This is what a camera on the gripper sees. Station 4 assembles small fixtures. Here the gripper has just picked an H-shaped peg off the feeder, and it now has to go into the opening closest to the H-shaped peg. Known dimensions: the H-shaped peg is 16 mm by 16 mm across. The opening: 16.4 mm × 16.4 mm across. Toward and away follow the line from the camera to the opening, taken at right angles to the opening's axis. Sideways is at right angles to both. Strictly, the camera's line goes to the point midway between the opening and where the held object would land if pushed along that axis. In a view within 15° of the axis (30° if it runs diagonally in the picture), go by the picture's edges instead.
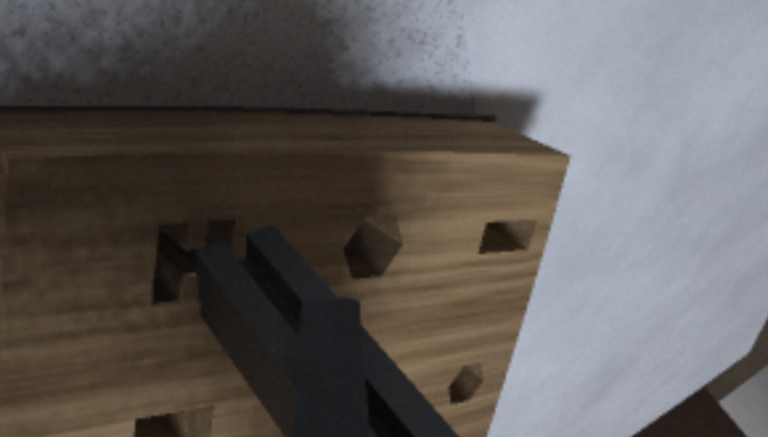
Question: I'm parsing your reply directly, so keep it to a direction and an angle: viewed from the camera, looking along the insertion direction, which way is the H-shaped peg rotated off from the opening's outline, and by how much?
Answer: counterclockwise 17°
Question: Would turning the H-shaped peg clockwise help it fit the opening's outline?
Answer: Yes.
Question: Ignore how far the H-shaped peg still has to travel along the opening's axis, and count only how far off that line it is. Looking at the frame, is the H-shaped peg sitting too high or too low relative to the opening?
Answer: Too high
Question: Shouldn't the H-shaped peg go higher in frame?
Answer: No
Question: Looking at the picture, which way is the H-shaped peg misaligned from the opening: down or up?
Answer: Up
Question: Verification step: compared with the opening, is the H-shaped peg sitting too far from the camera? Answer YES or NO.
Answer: YES
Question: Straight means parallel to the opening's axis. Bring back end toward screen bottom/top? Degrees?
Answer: Toward screen top, 9°
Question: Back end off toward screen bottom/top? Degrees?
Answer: Toward screen bottom, 9°
